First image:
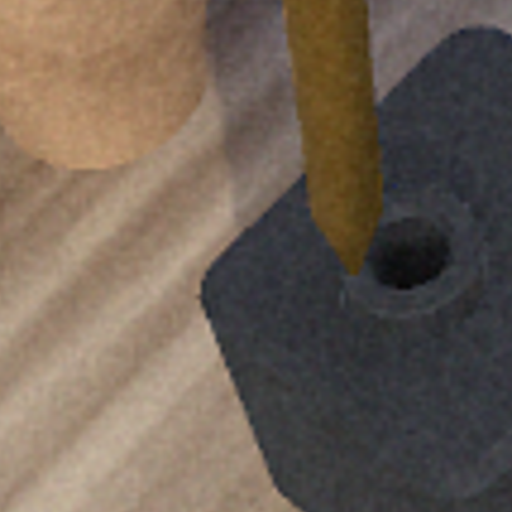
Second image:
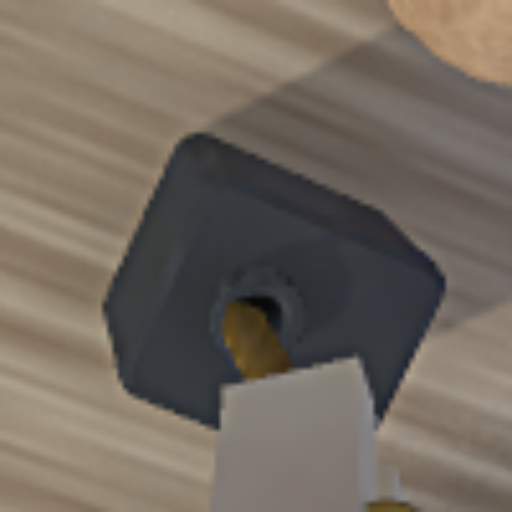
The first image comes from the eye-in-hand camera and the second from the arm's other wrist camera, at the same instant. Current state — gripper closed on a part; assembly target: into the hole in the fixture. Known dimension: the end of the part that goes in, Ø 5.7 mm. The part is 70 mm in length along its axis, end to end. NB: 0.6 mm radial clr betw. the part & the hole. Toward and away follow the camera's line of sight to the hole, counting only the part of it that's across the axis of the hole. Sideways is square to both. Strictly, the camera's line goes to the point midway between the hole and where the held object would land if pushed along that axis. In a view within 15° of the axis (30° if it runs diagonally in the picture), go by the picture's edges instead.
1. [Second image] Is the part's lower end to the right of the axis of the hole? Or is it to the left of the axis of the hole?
left
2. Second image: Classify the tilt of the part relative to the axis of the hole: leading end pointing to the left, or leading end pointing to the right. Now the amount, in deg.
1° left
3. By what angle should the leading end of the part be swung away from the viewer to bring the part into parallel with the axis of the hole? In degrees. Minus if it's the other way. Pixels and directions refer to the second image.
+5
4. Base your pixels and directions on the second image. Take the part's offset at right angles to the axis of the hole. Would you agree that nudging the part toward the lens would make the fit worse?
Yes
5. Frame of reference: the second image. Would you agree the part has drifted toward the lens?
Yes
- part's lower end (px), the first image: (354, 272)
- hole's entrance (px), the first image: (406, 247)
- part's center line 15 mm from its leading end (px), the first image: (340, 149)
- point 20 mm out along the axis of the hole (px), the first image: (370, 84)
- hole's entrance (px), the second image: (259, 320)
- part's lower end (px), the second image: (230, 303)
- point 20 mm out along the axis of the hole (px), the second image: (286, 368)
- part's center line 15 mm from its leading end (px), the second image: (254, 346)
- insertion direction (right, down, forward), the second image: [-0.20, -0.16, 0.97]
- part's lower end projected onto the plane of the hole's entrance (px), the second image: (229, 300)
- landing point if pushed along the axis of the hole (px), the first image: (357, 282)
